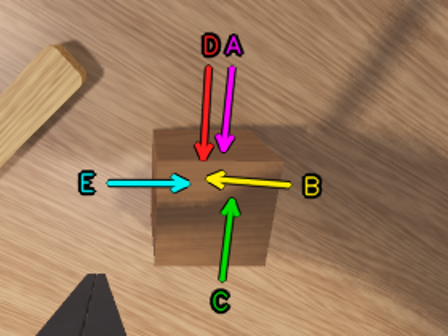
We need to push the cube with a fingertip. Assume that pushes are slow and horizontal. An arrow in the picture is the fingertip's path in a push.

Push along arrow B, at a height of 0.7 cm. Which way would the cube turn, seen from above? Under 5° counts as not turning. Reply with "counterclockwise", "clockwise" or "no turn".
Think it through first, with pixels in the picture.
The push goes from [288, 185] to [209, 178].
In the picture, it goes mostly left.
The center of mass is at [205, 193]. Projected to the push's height, it's at [199, 178].
The push's line passes through the center of mass.
Pushing left, through the center of mass, slides it with almost no turn.
Answer: no turn
